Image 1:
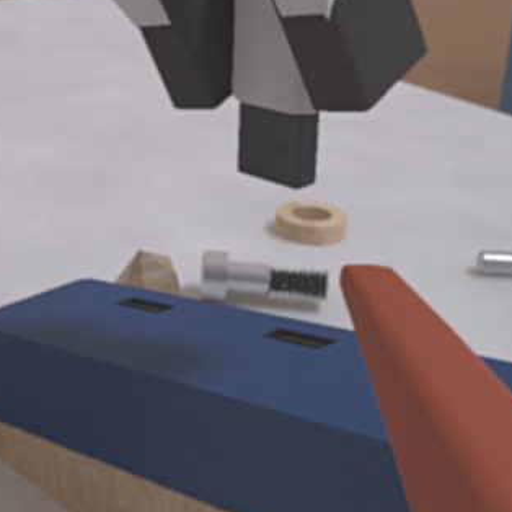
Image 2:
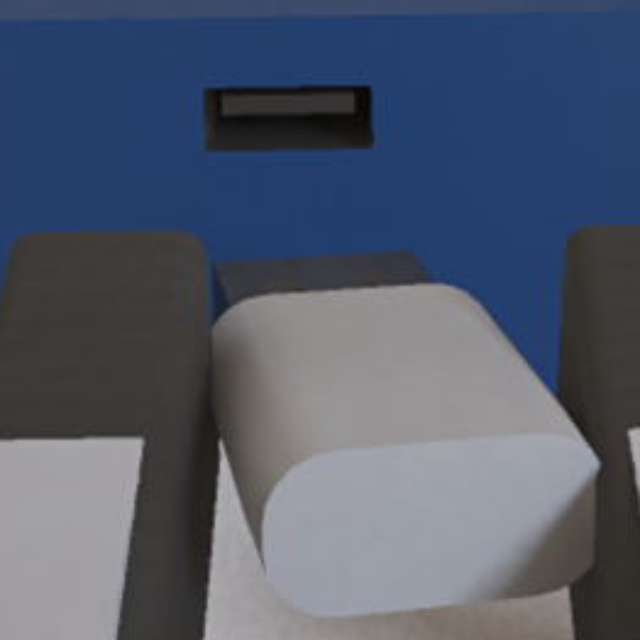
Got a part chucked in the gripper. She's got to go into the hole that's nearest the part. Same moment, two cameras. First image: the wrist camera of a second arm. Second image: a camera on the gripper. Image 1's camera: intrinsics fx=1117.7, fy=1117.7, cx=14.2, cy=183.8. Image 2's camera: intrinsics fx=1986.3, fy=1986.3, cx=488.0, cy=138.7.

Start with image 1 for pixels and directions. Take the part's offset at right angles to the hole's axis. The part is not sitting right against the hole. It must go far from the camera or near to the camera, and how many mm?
Far from the camera, by 5.4 mm.
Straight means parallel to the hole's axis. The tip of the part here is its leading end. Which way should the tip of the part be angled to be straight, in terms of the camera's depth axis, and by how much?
Toward the camera, 7°
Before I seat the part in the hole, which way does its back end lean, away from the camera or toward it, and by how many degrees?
Toward the camera, by 7 degrees.
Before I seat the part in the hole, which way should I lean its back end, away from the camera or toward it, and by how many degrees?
Away from the camera, by 7 degrees.
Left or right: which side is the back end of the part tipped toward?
Right
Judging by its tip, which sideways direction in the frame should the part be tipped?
Right
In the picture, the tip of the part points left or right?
left
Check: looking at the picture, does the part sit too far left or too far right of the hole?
Too far left
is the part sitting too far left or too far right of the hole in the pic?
too far left
